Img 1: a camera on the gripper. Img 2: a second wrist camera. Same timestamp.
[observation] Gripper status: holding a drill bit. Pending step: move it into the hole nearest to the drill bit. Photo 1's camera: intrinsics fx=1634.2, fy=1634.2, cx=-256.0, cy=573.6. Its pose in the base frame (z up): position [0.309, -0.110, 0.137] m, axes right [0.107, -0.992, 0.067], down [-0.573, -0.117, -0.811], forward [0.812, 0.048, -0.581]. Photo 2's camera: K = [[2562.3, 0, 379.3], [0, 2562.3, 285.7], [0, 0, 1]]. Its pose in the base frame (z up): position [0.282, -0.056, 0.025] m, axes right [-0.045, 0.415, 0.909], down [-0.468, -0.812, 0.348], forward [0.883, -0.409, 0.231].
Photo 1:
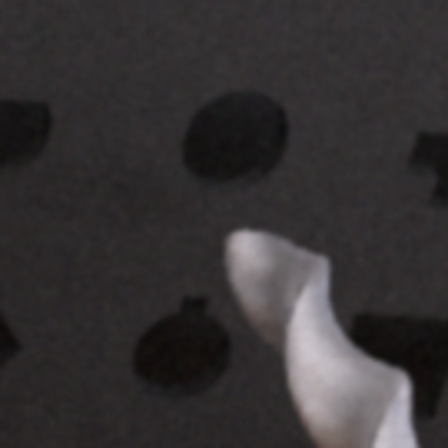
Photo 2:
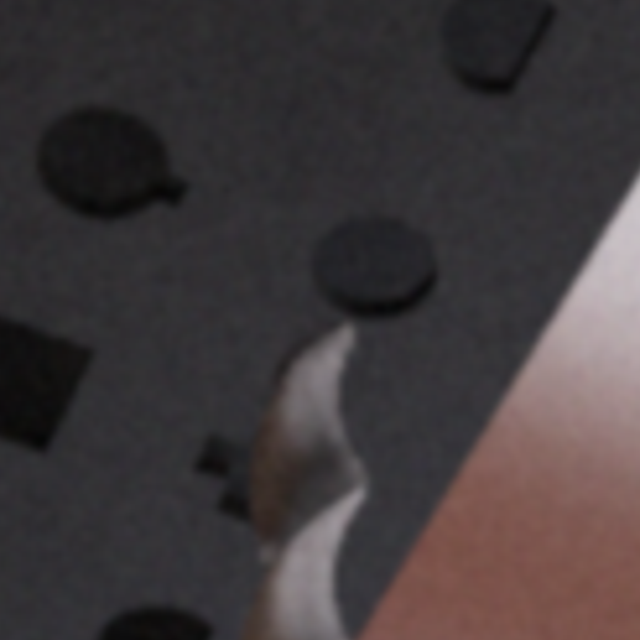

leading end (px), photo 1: x=265, y=254
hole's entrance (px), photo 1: x=235, y=142
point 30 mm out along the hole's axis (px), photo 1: x=320, y=262
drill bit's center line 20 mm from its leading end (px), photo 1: x=322, y=348
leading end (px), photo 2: x=313, y=358
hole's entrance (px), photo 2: x=374, y=268
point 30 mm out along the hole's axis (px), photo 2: x=371, y=481
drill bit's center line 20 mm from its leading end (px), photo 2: x=307, y=509
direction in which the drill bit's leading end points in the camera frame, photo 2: [0.00, -0.55, 0.83]
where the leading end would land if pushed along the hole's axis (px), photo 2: x=318, y=248
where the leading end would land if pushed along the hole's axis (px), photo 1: x=223, y=189
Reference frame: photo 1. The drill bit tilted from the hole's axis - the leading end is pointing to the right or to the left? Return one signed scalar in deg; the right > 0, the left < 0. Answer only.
1
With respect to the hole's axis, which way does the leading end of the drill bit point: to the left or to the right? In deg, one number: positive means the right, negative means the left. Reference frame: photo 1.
1
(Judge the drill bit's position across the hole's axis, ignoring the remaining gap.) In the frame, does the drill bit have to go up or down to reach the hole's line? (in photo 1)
It has to go up in the frame.
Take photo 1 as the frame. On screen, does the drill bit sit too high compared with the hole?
No
